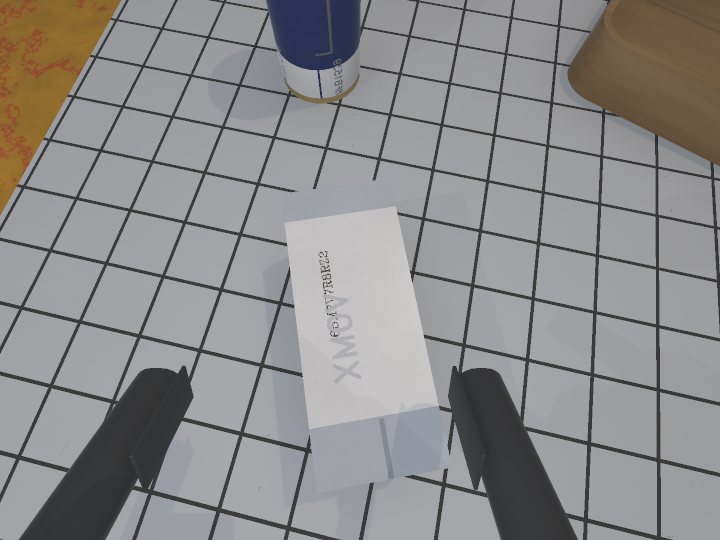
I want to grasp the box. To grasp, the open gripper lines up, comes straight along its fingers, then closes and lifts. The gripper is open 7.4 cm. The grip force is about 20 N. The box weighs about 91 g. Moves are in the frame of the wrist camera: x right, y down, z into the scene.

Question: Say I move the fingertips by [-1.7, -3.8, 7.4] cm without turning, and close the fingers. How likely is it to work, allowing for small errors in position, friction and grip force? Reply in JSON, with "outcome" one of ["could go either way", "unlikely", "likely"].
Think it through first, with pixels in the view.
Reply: Open fingertips: [223, 256] and [378, 256]
Their height above the table: 4.1 cm
Way in: a finger hits the box at [384, 316].
Answer: {"outcome": "unlikely"}
